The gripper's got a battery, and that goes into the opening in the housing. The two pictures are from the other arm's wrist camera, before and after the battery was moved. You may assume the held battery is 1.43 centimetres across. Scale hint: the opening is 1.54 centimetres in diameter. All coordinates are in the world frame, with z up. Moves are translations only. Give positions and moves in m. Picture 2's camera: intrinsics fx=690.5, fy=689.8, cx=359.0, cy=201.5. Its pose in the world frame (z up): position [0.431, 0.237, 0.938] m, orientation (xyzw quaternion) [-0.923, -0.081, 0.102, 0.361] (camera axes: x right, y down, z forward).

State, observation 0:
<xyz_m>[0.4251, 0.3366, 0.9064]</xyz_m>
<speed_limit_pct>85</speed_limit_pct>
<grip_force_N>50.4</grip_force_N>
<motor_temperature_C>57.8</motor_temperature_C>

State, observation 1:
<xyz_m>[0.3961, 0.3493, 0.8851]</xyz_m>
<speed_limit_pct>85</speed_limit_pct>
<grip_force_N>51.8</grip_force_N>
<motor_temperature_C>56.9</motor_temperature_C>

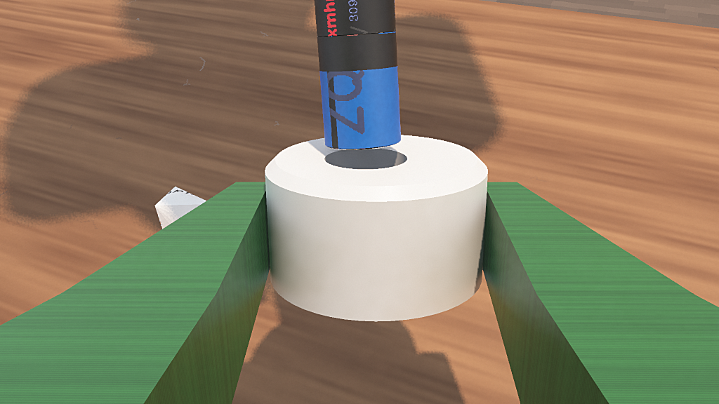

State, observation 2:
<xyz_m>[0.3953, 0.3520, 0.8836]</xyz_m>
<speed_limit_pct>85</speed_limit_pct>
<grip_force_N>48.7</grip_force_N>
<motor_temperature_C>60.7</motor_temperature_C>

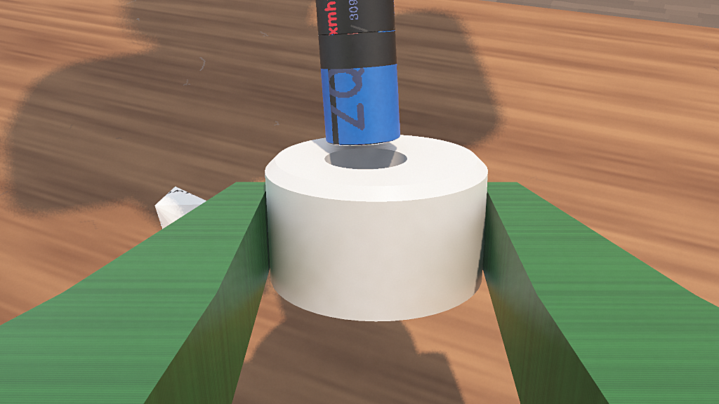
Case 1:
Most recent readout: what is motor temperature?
60.7 C

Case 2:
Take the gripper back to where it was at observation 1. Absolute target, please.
[0.3961, 0.3493, 0.8851]

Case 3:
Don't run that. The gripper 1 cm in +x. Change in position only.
[0.0100, 0.0000, 0.0000]
